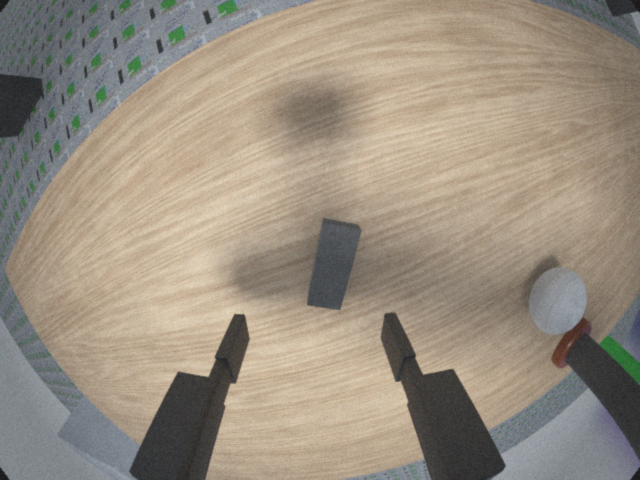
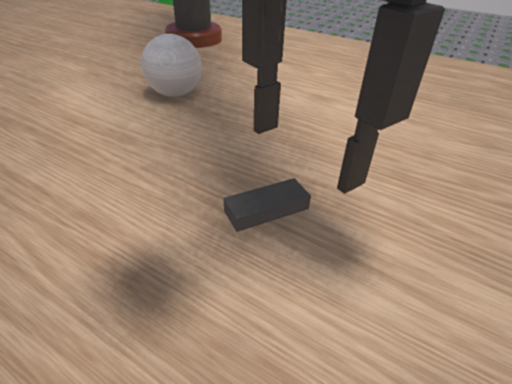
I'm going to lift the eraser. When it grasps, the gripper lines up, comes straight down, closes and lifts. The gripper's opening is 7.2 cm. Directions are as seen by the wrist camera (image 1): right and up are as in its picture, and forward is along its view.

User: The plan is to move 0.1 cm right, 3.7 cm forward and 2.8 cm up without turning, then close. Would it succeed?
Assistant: Yes.

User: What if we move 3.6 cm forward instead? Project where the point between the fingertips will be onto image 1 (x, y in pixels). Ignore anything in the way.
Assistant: (316, 309)

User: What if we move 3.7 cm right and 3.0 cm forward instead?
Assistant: (372, 311)

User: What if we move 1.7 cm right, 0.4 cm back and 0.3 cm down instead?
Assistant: (347, 336)

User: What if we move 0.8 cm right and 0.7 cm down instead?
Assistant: (329, 341)
